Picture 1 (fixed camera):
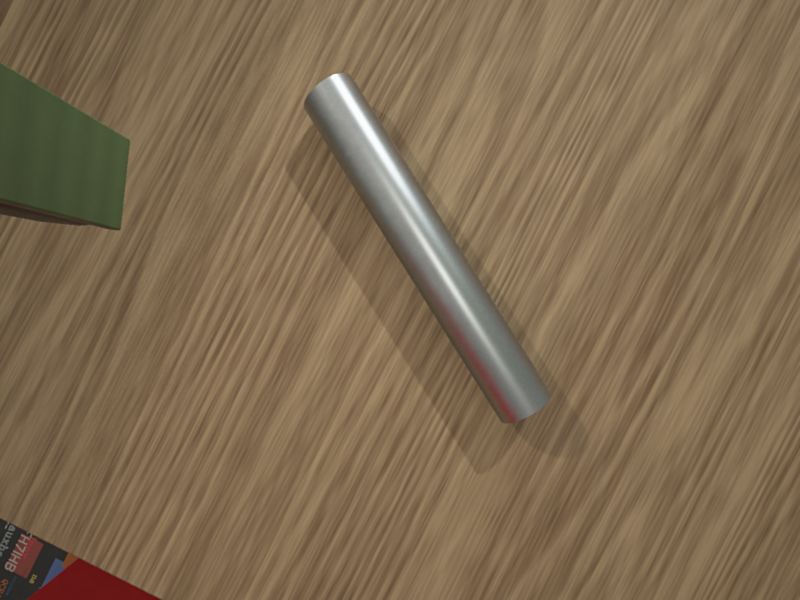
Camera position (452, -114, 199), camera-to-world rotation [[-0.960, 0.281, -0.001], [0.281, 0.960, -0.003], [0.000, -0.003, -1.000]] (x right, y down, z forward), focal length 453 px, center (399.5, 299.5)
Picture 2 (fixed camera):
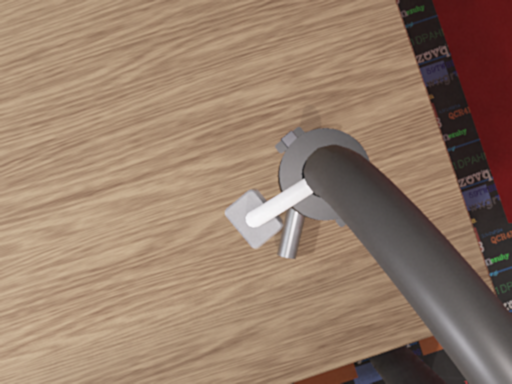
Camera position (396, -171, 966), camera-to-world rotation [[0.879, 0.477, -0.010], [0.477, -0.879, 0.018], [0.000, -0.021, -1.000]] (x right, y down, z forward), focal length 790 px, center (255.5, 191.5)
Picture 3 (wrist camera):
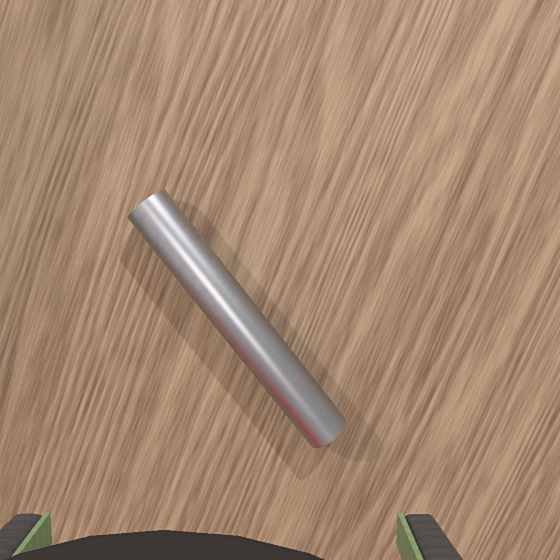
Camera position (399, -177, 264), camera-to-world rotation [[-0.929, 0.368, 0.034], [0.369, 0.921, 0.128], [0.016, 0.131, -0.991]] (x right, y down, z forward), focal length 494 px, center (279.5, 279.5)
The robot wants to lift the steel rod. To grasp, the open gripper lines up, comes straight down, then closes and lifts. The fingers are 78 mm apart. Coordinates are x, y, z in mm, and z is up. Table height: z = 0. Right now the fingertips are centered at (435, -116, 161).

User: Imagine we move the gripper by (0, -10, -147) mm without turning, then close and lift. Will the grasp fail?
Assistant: Yes
